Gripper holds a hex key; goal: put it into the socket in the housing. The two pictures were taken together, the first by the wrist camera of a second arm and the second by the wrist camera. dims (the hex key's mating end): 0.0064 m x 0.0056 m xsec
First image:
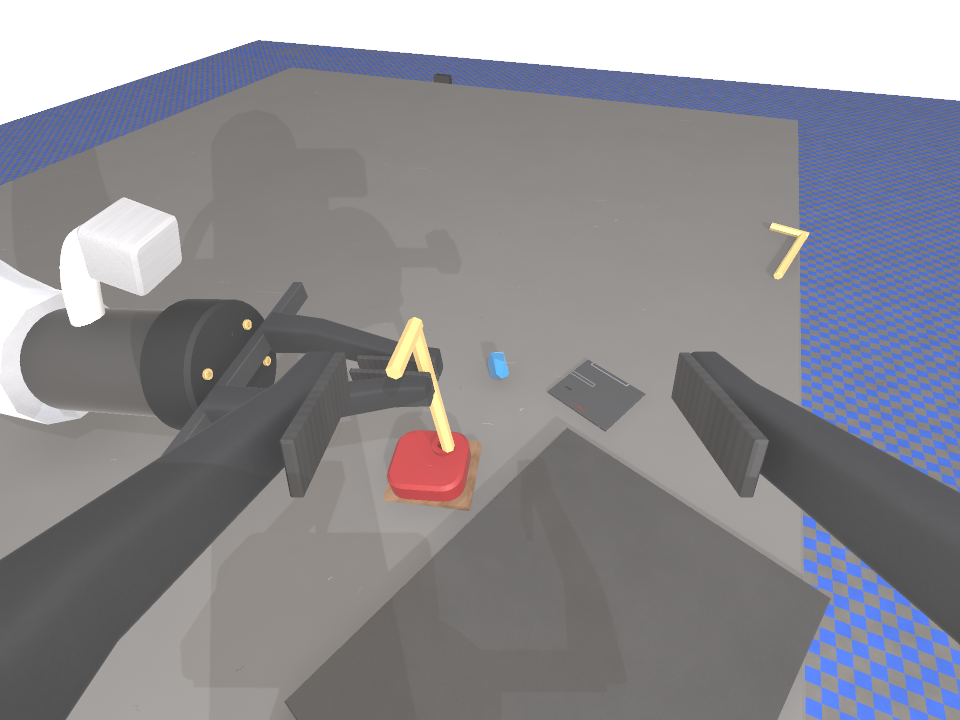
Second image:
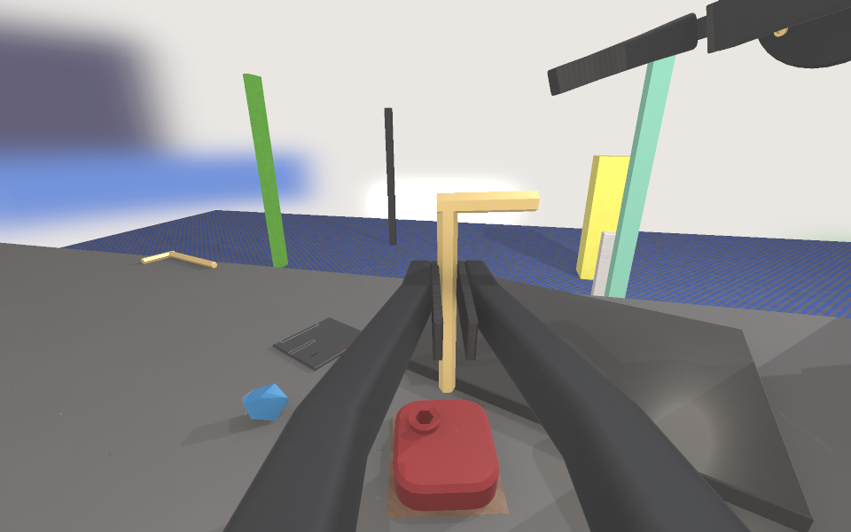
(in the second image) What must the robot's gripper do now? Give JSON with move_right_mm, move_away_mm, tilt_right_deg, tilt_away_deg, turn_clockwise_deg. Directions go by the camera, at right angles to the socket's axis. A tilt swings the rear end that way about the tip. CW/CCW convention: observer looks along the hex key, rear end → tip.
{"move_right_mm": -8.7, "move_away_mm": -6.7, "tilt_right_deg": 1, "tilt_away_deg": 2, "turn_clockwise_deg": -2}
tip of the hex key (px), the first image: [448, 448]
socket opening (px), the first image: [443, 443]
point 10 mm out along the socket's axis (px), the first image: [440, 431]
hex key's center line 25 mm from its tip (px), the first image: [438, 413]
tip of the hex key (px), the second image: [447, 387]
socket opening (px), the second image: [424, 417]
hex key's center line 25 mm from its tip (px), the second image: [447, 337]
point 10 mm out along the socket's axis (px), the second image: [424, 398]
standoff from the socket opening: 9.0 mm
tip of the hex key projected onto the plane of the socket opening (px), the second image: [446, 404]
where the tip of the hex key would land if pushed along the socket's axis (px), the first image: [451, 458]
